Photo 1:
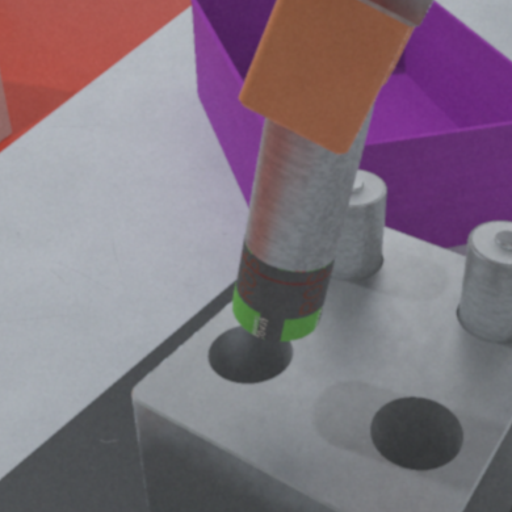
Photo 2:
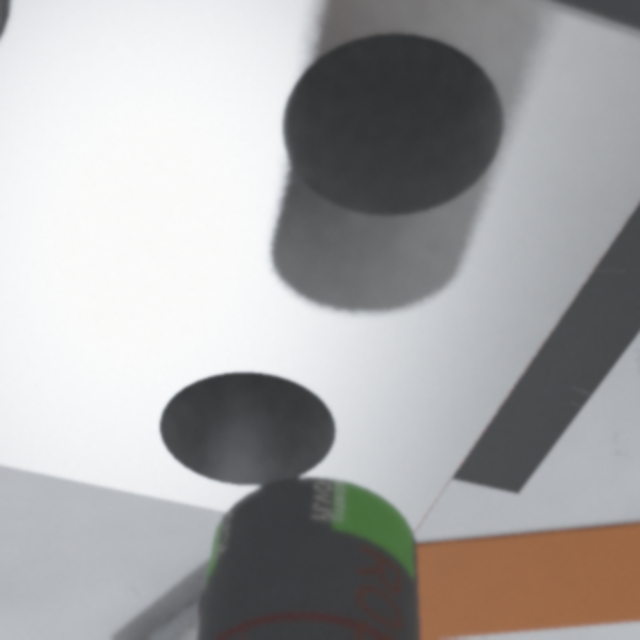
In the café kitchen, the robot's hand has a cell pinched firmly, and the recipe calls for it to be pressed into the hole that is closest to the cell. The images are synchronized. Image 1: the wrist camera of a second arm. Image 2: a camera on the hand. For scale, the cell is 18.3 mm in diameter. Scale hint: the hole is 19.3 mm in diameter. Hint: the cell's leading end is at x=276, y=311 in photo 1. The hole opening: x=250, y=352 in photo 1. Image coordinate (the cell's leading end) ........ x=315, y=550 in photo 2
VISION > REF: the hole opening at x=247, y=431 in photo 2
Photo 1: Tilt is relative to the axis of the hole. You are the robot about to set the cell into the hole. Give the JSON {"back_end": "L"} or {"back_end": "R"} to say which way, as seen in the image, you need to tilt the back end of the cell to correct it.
{"back_end": "L"}
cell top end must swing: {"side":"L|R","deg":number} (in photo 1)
{"side":"L","deg":9.7}
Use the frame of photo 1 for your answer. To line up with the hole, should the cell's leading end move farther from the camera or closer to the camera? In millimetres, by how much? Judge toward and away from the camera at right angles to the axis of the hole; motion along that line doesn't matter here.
9.8 mm farther
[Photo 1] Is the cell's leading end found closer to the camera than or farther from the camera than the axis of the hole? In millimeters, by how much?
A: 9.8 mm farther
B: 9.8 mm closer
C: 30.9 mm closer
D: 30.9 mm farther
B
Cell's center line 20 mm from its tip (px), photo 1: x=293, y=233
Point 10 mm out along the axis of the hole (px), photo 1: x=249, y=319
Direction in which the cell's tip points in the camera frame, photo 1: [-0.22, 0.84, 0.50]
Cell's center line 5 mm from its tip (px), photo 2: x=312, y=594
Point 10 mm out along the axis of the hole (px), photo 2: x=241, y=509
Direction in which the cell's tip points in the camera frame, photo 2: [0.02, -0.48, 0.88]
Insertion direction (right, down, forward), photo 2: [-0.01, -0.62, 0.78]
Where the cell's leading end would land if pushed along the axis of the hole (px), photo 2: x=317, y=378
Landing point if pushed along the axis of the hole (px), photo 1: x=277, y=383
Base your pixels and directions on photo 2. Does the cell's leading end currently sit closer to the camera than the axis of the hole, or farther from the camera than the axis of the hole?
Closer
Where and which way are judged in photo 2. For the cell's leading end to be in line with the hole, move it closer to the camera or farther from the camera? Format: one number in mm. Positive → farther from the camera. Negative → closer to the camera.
8.8
